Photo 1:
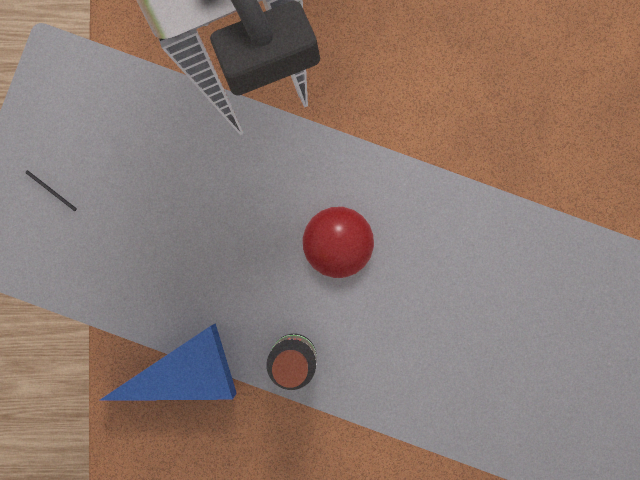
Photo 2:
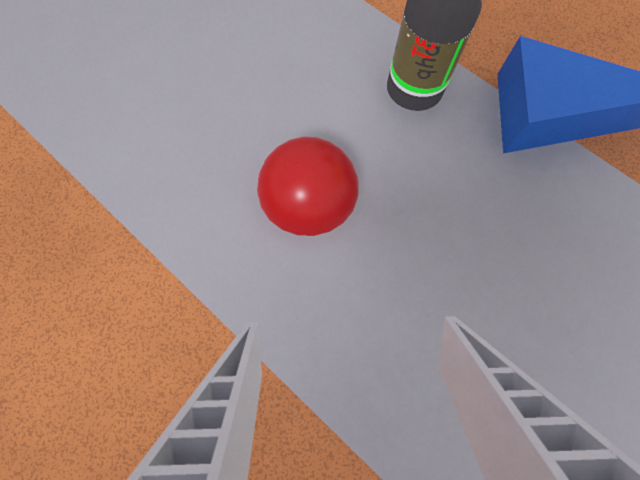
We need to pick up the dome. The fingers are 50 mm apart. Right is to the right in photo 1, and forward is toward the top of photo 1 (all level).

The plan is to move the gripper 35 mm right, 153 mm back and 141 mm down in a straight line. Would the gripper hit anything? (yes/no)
yes
